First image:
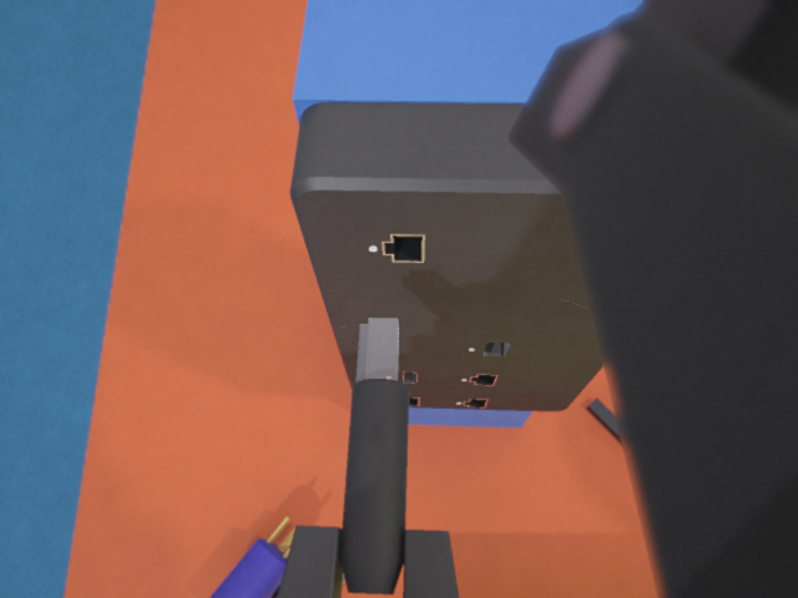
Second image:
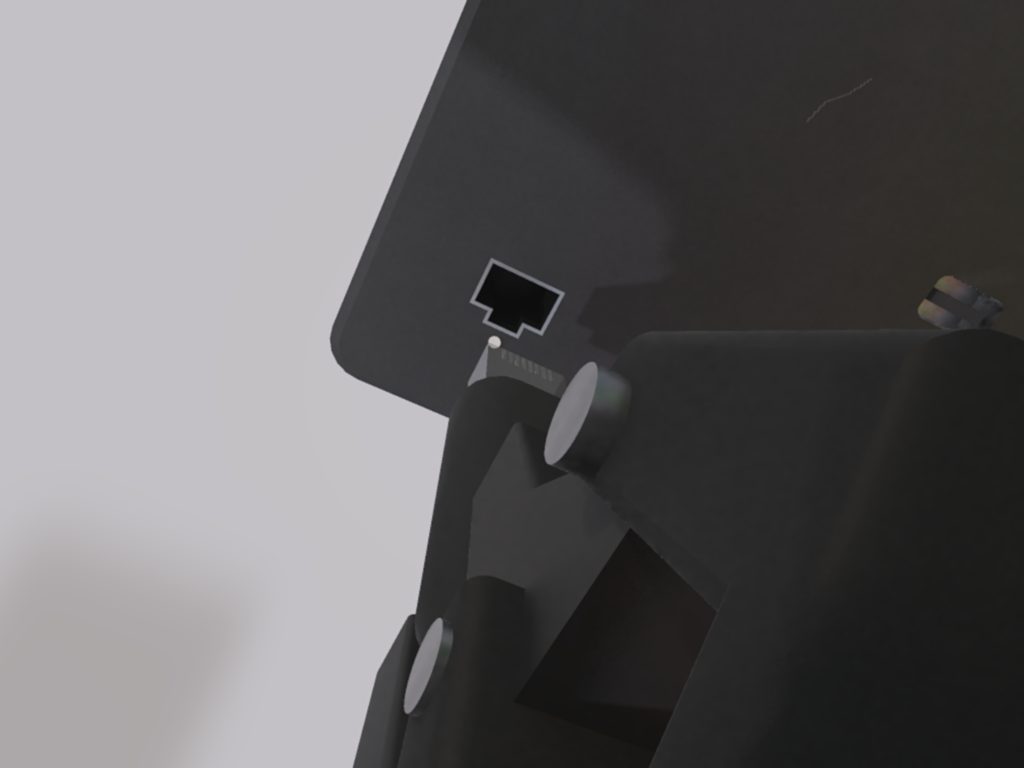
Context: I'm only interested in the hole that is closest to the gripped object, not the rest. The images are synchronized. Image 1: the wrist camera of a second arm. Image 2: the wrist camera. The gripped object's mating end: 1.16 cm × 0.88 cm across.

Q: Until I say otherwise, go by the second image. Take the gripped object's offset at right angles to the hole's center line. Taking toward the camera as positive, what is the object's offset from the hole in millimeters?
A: -5.2 mm
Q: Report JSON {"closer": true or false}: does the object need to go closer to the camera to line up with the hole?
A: {"closer": true}
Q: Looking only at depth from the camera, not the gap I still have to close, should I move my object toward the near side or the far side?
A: Toward the near side.
